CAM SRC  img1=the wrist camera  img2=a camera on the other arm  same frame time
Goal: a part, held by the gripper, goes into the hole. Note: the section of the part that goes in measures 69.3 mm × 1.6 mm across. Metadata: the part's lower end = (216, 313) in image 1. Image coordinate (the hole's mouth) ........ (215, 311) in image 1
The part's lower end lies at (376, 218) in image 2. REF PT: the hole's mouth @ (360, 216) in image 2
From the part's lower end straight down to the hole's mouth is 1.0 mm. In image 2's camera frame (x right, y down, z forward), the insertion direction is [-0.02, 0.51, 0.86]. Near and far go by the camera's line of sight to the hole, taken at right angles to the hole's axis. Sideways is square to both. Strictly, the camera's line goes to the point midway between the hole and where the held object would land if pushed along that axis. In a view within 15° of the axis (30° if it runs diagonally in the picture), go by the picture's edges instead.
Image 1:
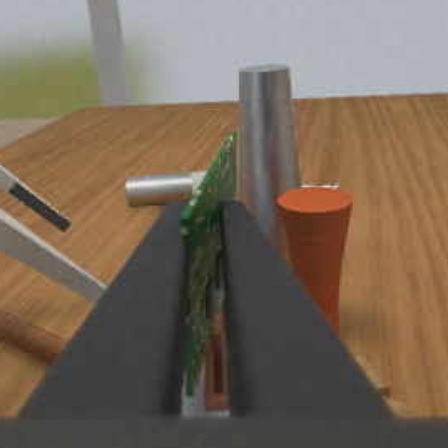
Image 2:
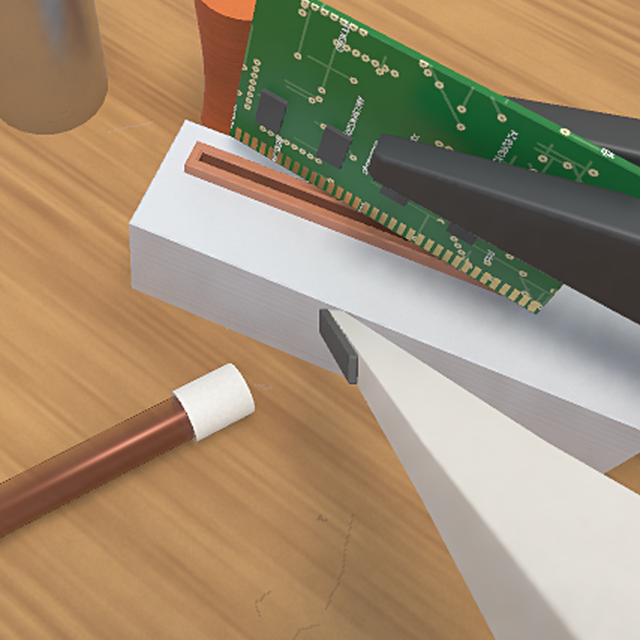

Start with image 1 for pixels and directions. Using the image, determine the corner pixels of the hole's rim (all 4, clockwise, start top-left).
(210, 259), (217, 258), (222, 389), (213, 390)

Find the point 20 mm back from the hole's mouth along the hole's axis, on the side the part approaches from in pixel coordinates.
(209, 247)

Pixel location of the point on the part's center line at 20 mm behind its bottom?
(215, 249)

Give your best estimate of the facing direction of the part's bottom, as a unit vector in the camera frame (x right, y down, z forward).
[0.02, 0.94, 0.35]

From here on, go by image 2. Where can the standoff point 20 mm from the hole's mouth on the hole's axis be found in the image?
(382, 161)

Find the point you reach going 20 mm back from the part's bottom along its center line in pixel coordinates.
(404, 158)

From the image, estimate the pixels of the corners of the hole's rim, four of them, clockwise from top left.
(206, 152), (530, 275), (527, 284), (202, 160)

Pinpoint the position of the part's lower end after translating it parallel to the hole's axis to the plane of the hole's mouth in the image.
(375, 220)

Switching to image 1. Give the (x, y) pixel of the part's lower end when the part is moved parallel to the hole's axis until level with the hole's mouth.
(216, 316)

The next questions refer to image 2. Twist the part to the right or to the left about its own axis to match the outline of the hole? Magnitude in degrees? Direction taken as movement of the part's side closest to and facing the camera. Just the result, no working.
11° right

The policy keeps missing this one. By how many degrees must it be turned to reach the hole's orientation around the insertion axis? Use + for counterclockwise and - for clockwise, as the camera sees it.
11°

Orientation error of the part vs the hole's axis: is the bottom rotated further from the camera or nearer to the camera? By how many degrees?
4° nearer

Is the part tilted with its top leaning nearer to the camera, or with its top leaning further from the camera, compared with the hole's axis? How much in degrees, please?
4° further

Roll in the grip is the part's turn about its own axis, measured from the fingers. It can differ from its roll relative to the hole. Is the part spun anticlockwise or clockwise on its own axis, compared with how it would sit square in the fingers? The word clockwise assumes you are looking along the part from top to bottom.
Clockwise
